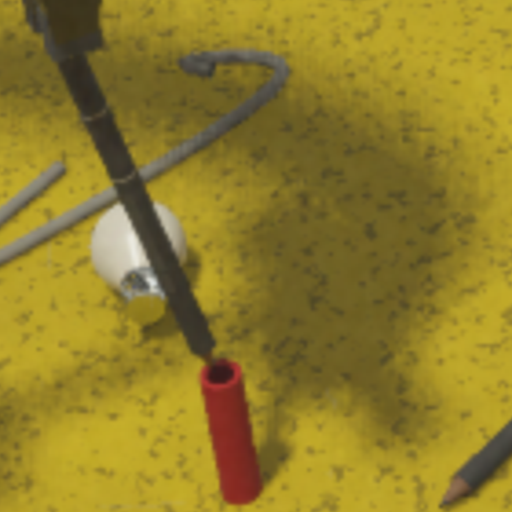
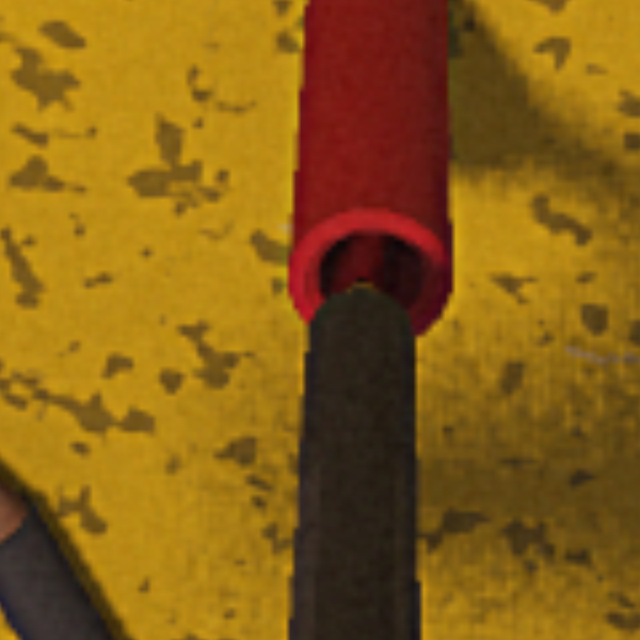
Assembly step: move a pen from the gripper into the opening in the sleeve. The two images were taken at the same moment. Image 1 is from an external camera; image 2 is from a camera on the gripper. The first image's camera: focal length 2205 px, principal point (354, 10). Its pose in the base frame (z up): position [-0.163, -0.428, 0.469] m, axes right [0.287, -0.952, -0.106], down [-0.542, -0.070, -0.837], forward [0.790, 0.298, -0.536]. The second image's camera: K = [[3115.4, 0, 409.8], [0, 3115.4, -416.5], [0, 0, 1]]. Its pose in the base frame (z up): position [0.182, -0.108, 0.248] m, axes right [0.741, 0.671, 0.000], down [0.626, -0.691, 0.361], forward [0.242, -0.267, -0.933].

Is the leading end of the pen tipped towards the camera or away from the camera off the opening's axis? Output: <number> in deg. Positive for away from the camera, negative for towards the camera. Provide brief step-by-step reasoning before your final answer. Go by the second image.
Leading end at (361, 282)
30 mm back along its center line: (357, 467)
If it were straight, that would be at (354, 542)
The difference has a component of 70.2 px towards the camera
At about 12.61 px/mm, that's 70.2 / 12.61 = 5.6 mm
Its tail end leans asin(5.6 / 30) = 11° that way, so its leading end points away from the camera
Answer: 11

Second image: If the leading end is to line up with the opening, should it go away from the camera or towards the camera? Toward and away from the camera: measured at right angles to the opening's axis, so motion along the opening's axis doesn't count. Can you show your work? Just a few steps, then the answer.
The second image: leading end at (361, 282), opening at (370, 284)
The first image: leading end at (214, 369), opening at (220, 372)
Let g be the gap along the axis, d the offset away from the second image's camera, and s the offset to the right in the second image
s ≈ -0.7 mm
In the second image it looks -0.1 mm out along the axis: 0.56 g + 0.83 d = -0.1
In the first image it looks -1.6 mm across the axis (right is positive): 0.97 d - 0.24 s = -1.6
Solving: g = 2.5 mm, d = -1.8 mm
Answer: Away
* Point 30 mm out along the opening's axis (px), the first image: (205, 292)
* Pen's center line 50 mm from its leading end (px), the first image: (157, 246)
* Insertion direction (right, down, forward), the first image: [0.11, 0.84, 0.54]
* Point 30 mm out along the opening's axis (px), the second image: (364, 540)
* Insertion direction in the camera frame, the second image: [0.00, -0.36, 0.93]
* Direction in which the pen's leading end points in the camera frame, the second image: [-0.01, -0.18, 0.98]
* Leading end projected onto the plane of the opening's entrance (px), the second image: (361, 263)
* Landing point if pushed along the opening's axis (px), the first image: (215, 376)
